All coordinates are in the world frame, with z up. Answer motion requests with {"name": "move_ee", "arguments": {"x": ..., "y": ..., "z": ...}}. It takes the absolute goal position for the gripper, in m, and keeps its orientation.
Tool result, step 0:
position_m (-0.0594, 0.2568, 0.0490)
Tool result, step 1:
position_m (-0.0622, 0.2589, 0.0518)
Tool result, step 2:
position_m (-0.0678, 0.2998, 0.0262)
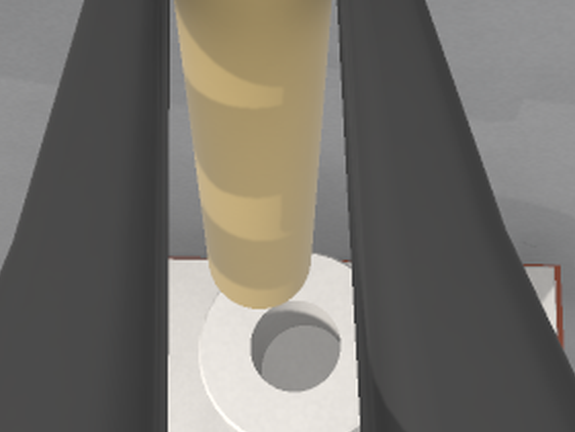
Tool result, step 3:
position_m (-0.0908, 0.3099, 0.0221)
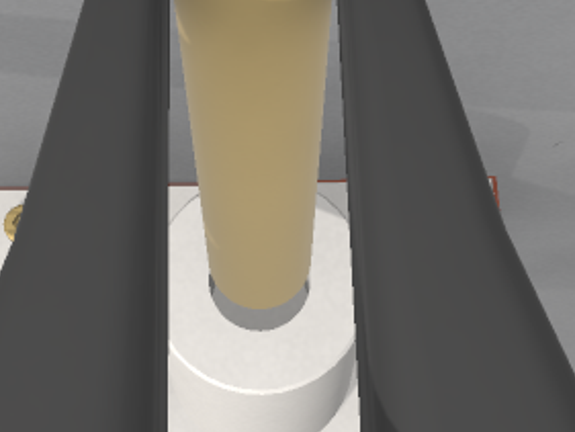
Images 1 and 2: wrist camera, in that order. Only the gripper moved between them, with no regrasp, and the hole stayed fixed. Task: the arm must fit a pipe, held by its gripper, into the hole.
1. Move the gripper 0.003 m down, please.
{"name": "move_ee", "arguments": {"x": -0.0908, "y": 0.3099, "z": 0.0191}}
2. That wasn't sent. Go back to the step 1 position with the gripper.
{"name": "move_ee", "arguments": {"x": -0.0622, "y": 0.2589, "z": 0.0518}}
